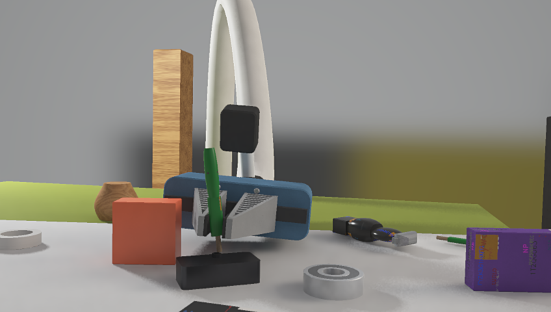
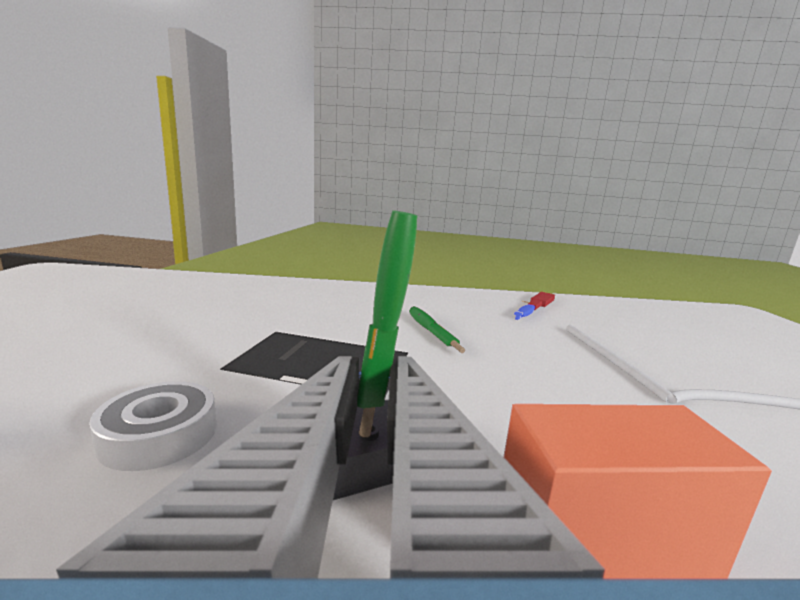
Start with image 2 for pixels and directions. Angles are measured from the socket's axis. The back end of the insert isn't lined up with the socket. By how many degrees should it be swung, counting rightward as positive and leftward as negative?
-7°
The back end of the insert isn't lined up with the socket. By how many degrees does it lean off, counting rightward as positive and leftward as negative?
+7°
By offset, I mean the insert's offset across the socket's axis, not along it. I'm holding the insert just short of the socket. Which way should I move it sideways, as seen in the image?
Right.
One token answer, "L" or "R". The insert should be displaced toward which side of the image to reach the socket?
R
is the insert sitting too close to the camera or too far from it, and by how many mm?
too close to the camera, 3.4 mm
